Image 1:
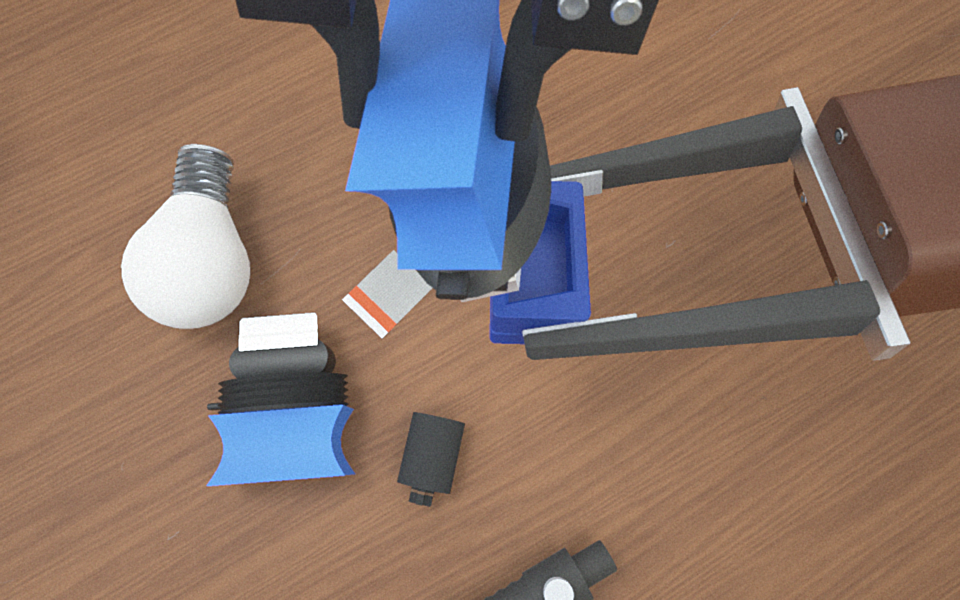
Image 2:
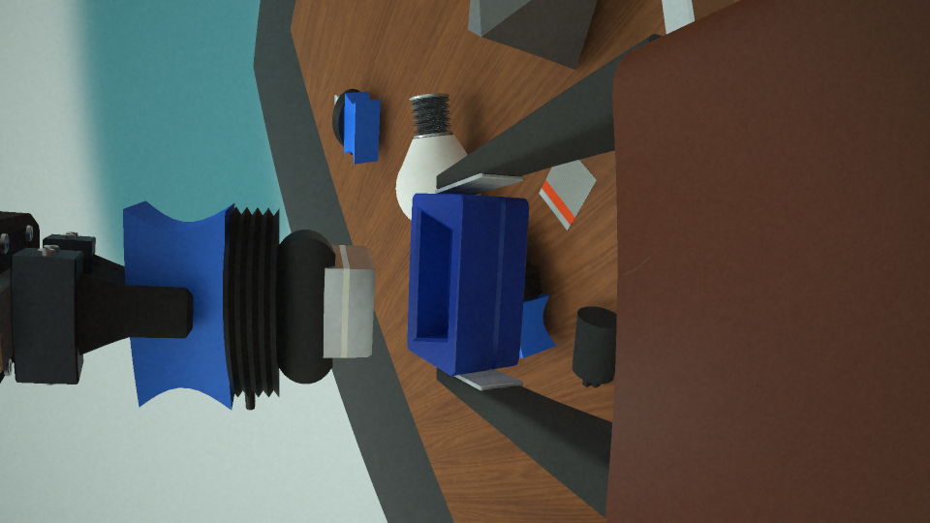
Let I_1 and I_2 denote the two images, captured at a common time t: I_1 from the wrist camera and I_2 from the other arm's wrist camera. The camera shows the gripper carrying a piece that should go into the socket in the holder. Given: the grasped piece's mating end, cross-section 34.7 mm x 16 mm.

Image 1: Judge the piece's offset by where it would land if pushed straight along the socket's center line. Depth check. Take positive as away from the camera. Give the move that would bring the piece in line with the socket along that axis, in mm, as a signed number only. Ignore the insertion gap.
+11.9
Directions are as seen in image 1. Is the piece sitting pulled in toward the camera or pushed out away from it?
Pulled in toward the camera, 11.9 mm.
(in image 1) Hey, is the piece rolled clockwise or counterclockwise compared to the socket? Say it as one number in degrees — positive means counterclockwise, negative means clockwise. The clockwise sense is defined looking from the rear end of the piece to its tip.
-5
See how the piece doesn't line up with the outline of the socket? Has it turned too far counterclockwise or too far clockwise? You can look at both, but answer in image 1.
clockwise
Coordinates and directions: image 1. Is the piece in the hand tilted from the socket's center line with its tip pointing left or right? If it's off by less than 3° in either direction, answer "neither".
right
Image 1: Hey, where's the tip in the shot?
(496,250)
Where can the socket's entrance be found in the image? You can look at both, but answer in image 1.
(540,245)
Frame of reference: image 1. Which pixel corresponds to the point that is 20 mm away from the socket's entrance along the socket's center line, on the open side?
(547,210)
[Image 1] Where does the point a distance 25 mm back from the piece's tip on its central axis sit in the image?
(479,201)
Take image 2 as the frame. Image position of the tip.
(369,306)
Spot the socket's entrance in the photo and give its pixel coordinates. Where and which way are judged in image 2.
(431,280)
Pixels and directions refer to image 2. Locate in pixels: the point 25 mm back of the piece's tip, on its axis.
(287,305)
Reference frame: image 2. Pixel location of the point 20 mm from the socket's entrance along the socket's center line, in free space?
(366,283)
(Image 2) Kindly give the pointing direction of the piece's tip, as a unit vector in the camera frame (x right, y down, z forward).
[0.94, 0.02, 0.34]
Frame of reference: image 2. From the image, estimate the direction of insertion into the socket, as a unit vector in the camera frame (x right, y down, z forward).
[0.85, -0.02, 0.53]
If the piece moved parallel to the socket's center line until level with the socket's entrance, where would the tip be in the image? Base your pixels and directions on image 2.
(408,304)
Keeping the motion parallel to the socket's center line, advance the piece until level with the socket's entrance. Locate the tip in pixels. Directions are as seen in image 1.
(494,271)
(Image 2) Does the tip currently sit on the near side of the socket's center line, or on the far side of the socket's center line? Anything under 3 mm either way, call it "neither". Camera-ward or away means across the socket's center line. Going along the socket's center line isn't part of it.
far side
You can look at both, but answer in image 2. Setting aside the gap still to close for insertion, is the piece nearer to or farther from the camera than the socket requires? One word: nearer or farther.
farther
